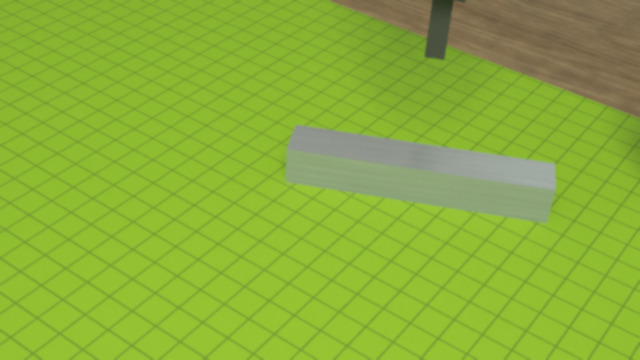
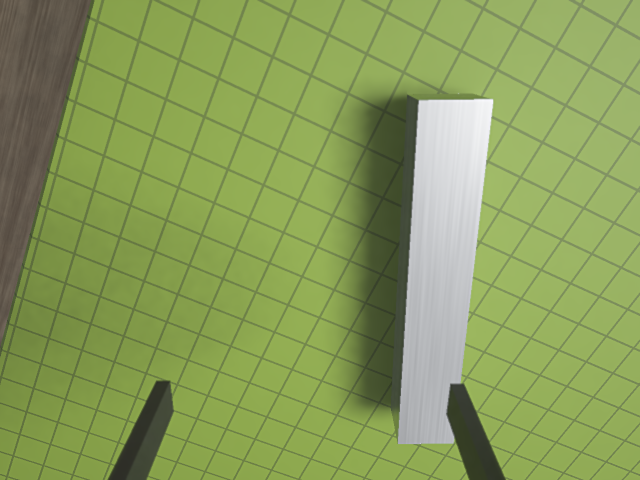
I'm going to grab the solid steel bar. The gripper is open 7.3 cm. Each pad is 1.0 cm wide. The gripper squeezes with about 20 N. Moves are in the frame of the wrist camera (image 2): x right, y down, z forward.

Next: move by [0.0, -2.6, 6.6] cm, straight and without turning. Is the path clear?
No.

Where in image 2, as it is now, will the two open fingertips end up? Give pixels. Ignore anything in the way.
[222, 277] and [404, 279]

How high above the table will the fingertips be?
0.7 cm
